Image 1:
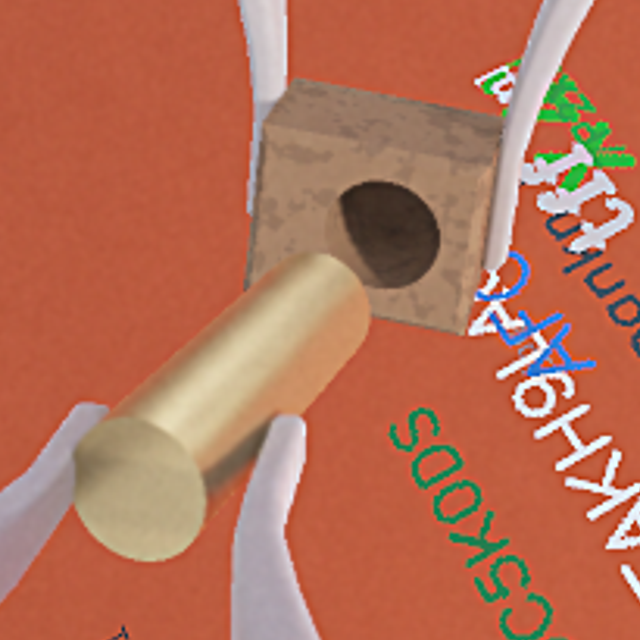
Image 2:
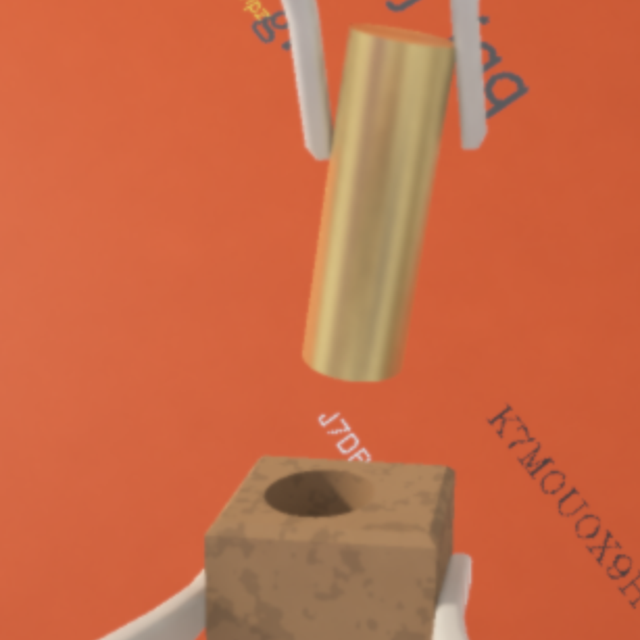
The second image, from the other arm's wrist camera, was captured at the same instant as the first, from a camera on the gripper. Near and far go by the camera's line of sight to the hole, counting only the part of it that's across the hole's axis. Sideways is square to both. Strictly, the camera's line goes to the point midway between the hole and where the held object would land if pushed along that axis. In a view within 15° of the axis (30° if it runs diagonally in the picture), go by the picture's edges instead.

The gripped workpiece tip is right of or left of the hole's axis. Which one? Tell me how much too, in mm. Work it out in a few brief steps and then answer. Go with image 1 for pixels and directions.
Leading end at (315, 308), hole at (382, 235)
Gap along the axis ≈ 19.6 mm
Pushed straight in, it lands at (349, 236)
Its miss has a component of 29.1 px left
Scale that way ≈ 7.63 px/mm
Offset = 29.1 / 7.63 = 3.8 mm
Final answer: left, 3.8 mm
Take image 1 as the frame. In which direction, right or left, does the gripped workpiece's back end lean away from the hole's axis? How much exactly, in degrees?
left, 10°
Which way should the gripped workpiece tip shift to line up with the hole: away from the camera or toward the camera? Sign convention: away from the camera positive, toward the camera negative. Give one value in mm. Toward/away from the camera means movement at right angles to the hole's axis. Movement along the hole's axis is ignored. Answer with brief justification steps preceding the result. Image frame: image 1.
Image 1: leading end at (315, 308), hole at (382, 235)
Image 2: leading end at (353, 359), hole at (320, 492)
Let g be the gap along the axis, d the offset away from image 1's camera, and s the offset to the right in image 1
s ≈ -3.8 mm
In image 1 it looks 11.0 mm out along the axis: 0.47 g + 0.88 d + 0.02 s = 11.0
In image 2 it looks 17.8 mm out along the axis: 0.91 g + 0.37 d + 0.2 s = 17.8
Solving: g = 19.5 mm, d = 2.2 mm
Final answer: -2.2
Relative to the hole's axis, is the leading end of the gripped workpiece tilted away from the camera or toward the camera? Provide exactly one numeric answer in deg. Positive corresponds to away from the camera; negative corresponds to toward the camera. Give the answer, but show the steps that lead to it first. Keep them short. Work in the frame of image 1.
Leading end at (315, 308)
30 mm back along its center line: (207, 417)
If it were straight, that would be at (245, 452)
The difference has a component of 11.6 px toward the camera
At about 8.46 px/mm, that's 11.6 / 8.46 = 1.4 mm
Its back end leans asin(1.4 / 30) = 3° that way, so its leading end points away from the camera
Final answer: 3
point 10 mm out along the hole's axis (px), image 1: (366, 270)
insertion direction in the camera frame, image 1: [0.15, -0.26, 0.95]
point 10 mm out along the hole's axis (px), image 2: (320, 425)
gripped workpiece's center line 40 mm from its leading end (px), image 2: (397, 75)
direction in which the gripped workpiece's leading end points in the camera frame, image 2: [-0.19, 0.94, 0.28]
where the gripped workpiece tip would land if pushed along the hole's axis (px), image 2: (351, 491)
